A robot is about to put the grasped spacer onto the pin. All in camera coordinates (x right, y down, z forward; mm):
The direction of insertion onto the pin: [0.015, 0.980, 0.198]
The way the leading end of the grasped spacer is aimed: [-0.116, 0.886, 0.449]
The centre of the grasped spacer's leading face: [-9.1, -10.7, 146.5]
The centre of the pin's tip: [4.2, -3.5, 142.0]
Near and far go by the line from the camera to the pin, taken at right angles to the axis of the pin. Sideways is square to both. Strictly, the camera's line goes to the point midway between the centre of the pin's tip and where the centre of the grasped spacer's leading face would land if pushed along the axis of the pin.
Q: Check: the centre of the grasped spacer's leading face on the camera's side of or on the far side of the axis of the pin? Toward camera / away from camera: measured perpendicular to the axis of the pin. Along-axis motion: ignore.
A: Far side

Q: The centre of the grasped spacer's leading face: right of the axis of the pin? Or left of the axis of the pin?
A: Left

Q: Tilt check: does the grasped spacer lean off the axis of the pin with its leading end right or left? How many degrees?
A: 7.2° left

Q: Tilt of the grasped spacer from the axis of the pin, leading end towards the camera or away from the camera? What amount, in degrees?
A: 15.6° away
